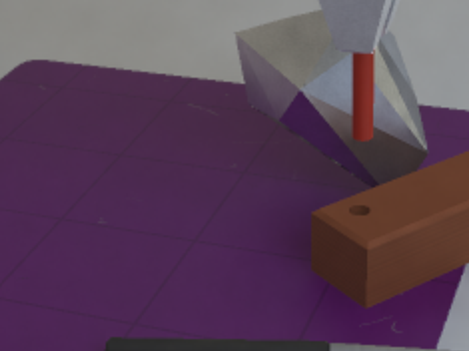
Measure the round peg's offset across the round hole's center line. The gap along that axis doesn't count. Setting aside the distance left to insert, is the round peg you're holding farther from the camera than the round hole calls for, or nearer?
Farther

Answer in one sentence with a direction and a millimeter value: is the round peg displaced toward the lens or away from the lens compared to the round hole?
It is displaced 2.0 mm away from the lens.

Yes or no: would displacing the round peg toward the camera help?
Yes
